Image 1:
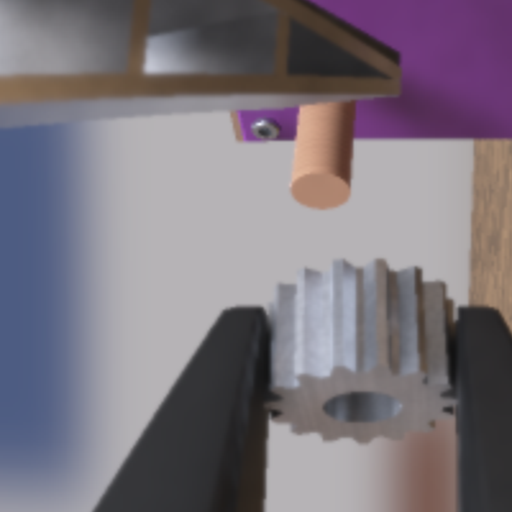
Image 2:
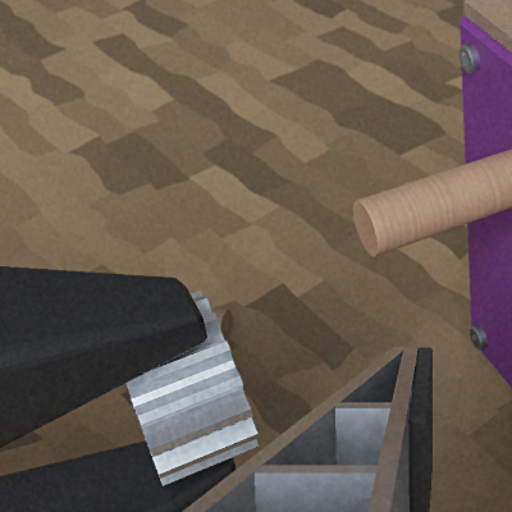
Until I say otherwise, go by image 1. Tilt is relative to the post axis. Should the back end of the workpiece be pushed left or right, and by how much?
Left, 3°
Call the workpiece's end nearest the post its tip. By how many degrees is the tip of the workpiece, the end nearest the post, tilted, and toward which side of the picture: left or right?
3° to the left
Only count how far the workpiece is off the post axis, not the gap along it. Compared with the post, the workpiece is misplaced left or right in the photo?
Right
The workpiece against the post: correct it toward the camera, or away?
away
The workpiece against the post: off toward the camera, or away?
toward the camera
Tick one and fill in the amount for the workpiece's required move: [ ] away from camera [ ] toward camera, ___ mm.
Away from camera, 12.1 mm
